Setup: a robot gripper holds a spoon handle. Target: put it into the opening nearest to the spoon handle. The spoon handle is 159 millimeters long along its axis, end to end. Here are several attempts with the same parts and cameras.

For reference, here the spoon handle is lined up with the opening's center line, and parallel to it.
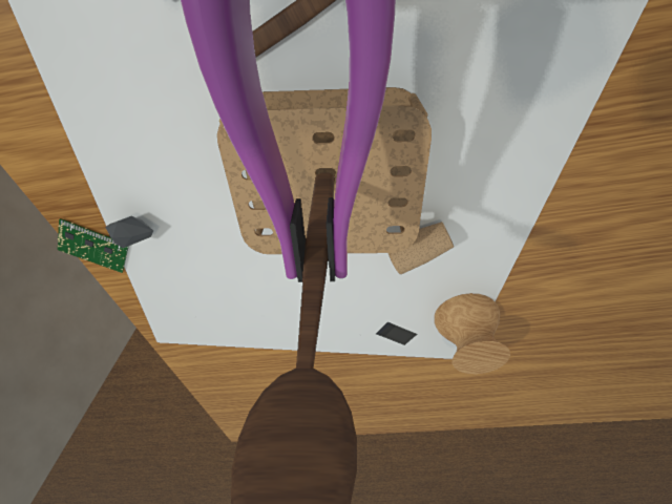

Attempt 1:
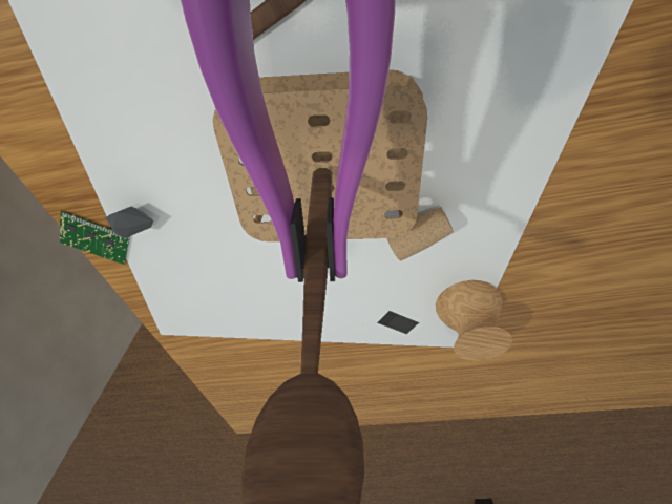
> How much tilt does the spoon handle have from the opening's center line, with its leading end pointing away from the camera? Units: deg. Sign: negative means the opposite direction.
-2

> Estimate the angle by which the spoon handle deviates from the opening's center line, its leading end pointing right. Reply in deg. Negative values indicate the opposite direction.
-1

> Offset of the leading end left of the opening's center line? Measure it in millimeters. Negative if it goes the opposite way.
-1.2

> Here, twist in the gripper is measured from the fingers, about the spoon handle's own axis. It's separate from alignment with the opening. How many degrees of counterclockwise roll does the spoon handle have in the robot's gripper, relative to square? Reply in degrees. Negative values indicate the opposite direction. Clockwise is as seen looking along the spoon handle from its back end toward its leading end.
0

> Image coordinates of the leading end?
[322, 170]

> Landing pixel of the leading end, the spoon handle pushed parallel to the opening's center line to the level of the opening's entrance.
[323, 164]

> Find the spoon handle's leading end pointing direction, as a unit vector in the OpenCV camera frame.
[0.00, -0.66, 0.75]

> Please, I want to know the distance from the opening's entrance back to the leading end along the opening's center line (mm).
8.0
